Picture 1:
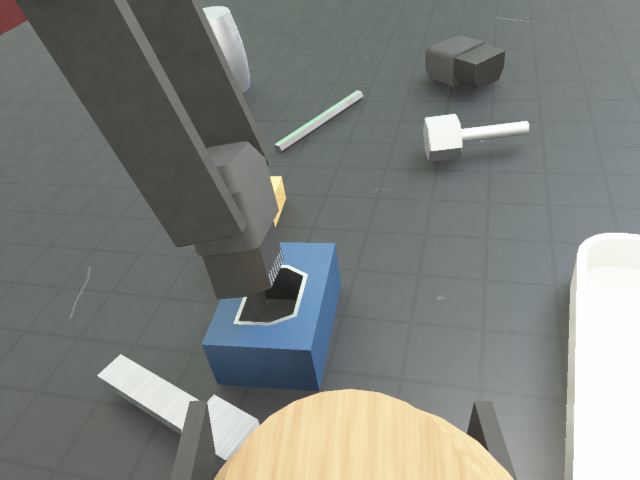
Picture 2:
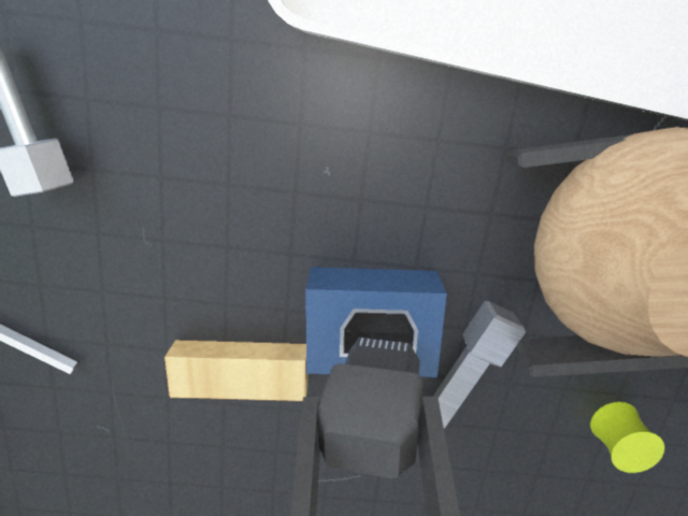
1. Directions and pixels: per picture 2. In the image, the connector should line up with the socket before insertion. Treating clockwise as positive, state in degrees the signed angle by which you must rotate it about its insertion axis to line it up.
+2°
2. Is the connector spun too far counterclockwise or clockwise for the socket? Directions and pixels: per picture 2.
Counterclockwise
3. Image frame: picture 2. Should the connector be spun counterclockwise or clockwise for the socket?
Clockwise
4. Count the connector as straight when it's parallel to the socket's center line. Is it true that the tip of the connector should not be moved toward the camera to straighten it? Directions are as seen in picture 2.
Yes
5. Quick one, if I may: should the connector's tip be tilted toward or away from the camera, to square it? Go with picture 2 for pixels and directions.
Away
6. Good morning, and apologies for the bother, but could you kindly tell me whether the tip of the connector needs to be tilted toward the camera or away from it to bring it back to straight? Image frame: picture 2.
Away
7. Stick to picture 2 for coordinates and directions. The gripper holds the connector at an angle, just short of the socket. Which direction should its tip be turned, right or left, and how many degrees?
Left, 12 degrees
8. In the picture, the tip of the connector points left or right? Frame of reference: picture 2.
right
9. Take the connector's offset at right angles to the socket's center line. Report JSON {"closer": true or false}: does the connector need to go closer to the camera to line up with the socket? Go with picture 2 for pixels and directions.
{"closer": true}
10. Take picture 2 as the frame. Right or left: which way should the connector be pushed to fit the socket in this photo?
It should be pushed to the left.
